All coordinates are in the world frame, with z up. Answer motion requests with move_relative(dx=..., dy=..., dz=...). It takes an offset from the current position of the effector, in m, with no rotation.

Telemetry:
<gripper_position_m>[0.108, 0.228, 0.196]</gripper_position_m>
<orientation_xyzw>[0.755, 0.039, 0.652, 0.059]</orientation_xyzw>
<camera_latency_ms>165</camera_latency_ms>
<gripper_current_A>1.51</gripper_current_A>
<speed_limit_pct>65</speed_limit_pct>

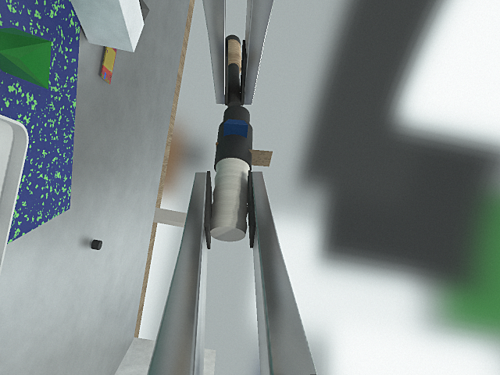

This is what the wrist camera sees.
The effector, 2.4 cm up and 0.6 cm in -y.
move_relative(dx=0.000, dy=-0.006, dz=0.024)
